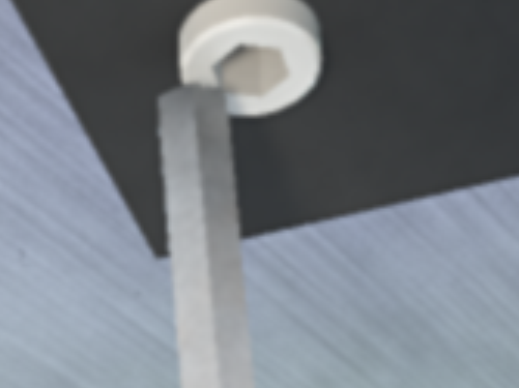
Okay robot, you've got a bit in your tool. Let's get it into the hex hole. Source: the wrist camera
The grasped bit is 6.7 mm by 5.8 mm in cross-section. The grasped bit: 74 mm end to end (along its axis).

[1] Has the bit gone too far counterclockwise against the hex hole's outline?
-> No

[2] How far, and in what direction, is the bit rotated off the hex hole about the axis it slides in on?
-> 16 degrees clockwise

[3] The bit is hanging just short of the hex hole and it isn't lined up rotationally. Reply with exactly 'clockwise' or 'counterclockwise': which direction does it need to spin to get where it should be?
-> counterclockwise

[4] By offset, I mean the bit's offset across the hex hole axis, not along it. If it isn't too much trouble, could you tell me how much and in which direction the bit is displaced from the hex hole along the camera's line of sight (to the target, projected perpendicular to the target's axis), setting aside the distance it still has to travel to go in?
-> 1.4 mm away from the camera

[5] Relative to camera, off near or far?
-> Far

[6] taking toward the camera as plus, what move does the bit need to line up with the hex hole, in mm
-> +1.4 mm

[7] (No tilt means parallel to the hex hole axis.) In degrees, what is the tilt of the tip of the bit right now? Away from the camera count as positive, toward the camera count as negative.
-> -5°

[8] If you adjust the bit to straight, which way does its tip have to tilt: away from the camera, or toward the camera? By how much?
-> Away from the camera, 5 degrees

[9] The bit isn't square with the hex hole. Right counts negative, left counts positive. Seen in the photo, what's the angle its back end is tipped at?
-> -2°

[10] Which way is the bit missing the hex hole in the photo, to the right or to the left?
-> It's missing it to the left.

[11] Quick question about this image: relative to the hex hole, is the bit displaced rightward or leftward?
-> It's displaced leftward.
